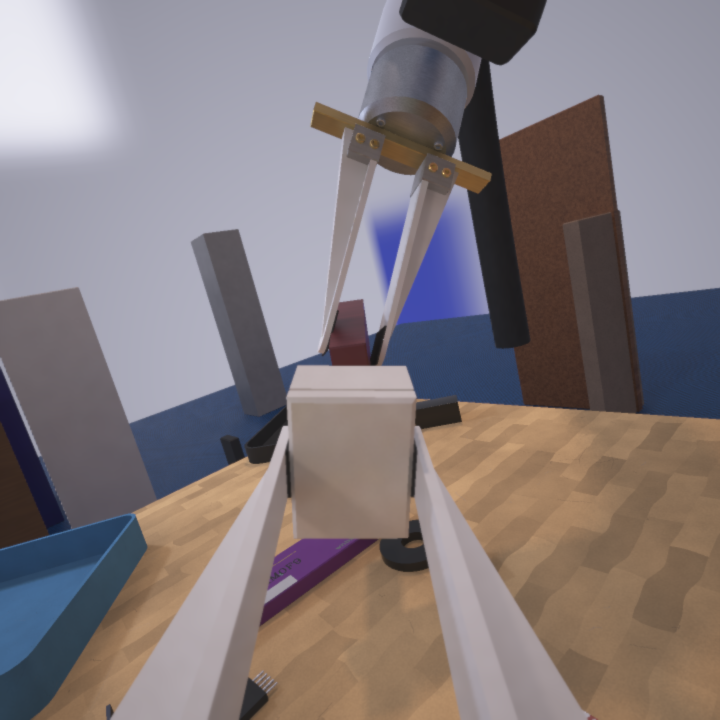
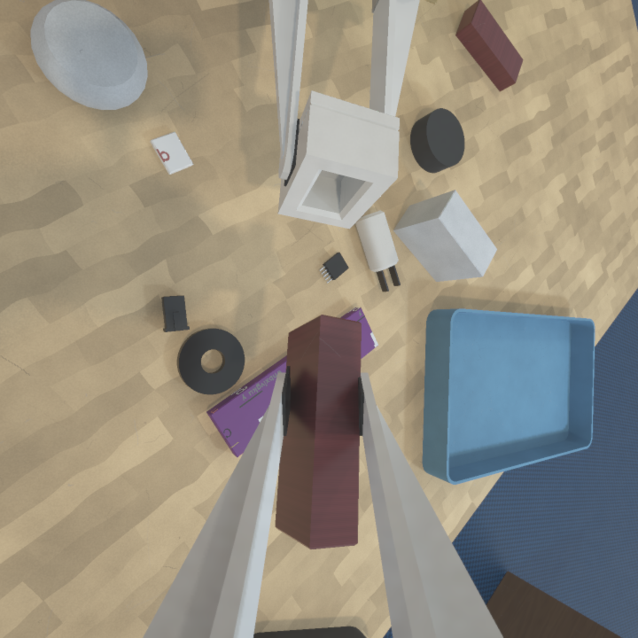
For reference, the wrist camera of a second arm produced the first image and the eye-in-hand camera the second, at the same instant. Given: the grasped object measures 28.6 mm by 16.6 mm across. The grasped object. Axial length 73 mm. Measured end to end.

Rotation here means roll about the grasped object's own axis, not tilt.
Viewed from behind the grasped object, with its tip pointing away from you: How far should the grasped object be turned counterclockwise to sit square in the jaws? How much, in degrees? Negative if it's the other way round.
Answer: 27
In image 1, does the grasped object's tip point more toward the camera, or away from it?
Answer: toward
